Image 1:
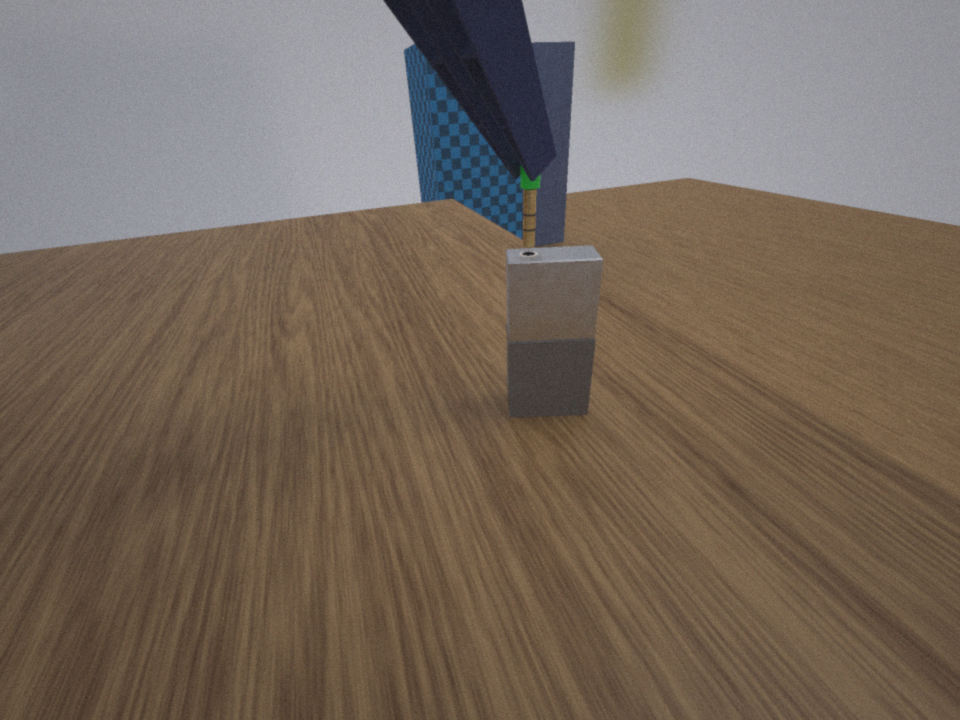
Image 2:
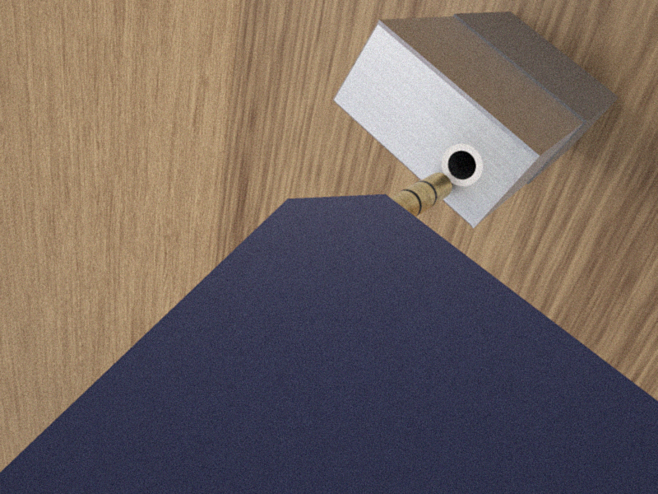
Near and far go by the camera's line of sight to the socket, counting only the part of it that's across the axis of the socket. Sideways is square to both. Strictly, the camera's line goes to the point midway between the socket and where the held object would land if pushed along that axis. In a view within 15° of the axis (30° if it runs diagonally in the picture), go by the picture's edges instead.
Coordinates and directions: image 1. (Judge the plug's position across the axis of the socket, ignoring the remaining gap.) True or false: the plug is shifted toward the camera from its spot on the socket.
False

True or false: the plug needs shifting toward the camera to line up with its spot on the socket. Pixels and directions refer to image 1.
True
